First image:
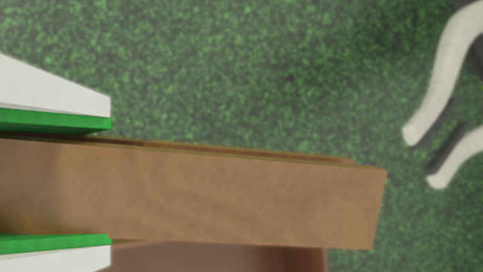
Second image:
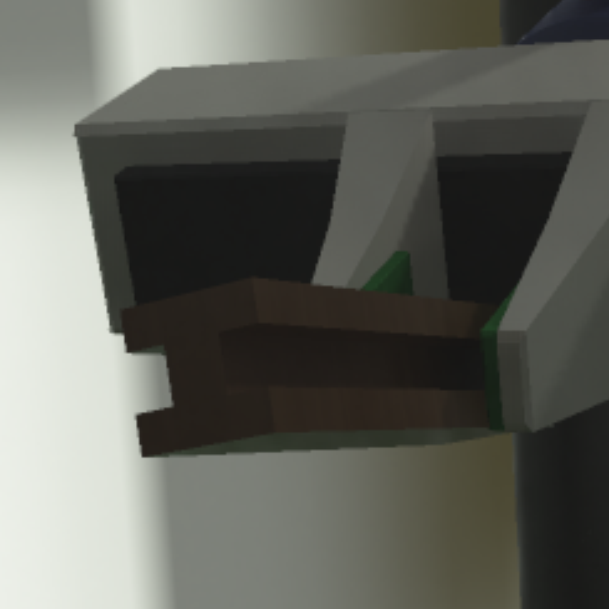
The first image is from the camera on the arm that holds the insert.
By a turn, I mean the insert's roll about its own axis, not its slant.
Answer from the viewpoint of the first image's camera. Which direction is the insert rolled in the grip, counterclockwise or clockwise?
clockwise
